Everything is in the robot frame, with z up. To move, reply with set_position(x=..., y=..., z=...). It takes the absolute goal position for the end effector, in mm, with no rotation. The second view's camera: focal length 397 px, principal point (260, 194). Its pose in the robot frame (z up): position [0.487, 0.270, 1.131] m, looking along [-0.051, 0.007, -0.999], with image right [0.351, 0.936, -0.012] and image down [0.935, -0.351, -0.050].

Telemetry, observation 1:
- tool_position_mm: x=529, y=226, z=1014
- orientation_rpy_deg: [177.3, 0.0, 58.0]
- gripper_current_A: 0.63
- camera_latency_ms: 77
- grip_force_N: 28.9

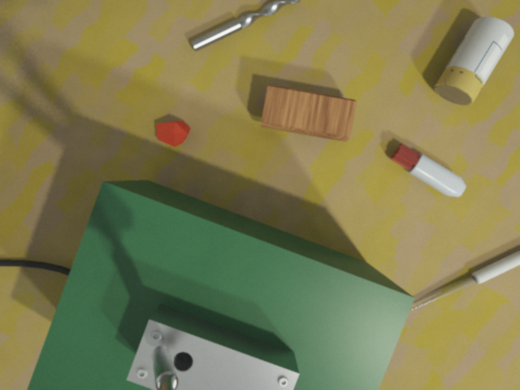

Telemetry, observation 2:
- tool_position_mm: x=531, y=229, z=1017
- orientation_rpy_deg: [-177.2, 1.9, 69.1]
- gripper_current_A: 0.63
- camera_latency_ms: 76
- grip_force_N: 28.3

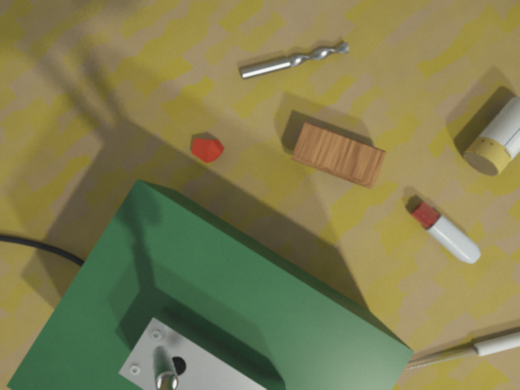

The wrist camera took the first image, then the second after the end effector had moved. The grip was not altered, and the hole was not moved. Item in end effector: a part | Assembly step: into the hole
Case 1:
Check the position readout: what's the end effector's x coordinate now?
531 mm
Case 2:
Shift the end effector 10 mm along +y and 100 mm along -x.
set_position(x=431, y=239, z=1017)
